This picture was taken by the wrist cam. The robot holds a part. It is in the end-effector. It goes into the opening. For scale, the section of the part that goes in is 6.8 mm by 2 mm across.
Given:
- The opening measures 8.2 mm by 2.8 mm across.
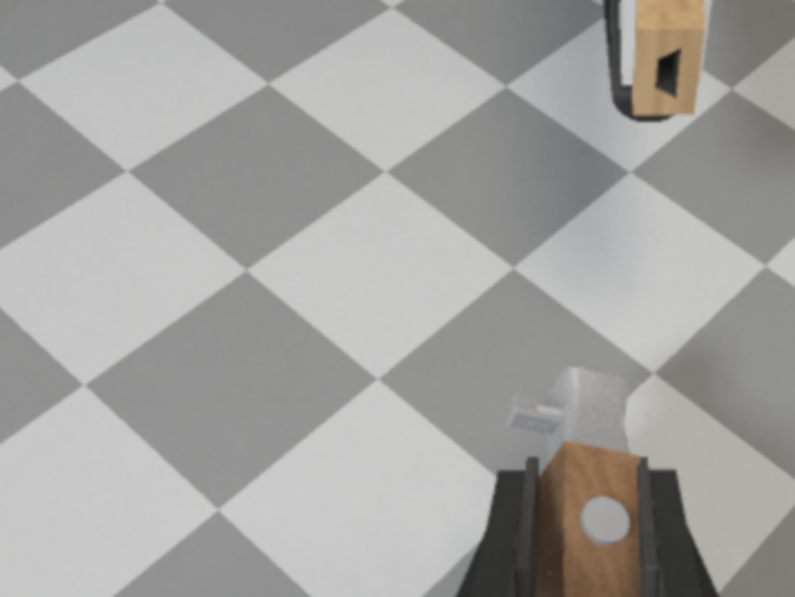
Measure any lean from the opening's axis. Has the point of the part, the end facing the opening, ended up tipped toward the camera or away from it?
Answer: Away from it
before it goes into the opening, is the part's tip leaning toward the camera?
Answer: no
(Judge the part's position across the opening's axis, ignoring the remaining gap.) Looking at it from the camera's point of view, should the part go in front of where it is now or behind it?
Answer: front
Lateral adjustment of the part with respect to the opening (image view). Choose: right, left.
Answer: Right
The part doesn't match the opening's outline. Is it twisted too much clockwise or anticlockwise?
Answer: clockwise
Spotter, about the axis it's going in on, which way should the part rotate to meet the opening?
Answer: Counterclockwise
